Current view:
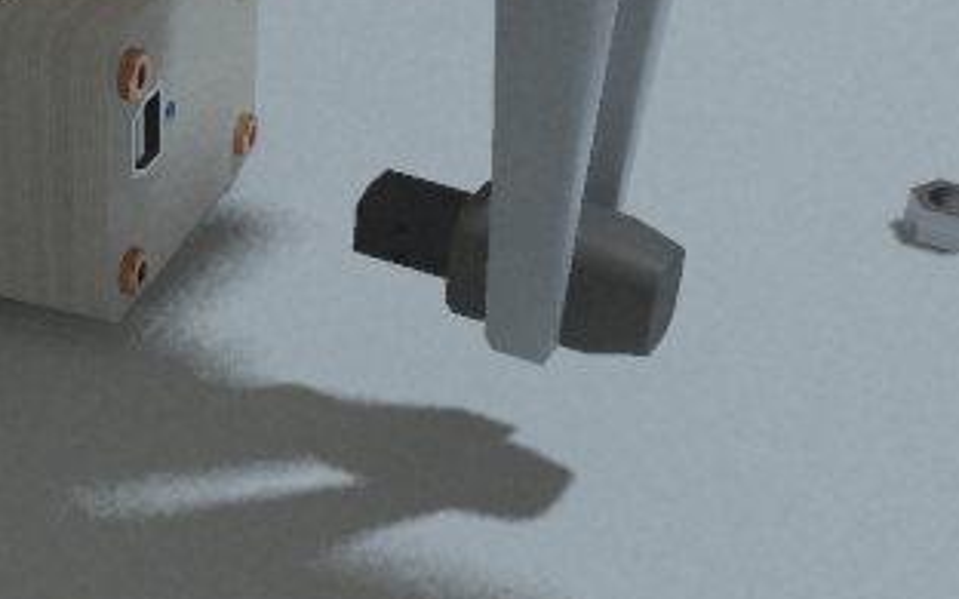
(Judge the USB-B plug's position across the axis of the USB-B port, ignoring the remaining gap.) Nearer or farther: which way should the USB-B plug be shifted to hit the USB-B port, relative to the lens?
Farther
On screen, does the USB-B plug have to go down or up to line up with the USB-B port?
Up
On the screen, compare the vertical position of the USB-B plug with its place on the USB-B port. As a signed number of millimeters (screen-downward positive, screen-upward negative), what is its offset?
+3.6 mm
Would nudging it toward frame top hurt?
No
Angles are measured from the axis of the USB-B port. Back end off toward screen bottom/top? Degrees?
Toward screen bottom, 3.9°
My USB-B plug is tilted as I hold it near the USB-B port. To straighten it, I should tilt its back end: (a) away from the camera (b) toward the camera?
a
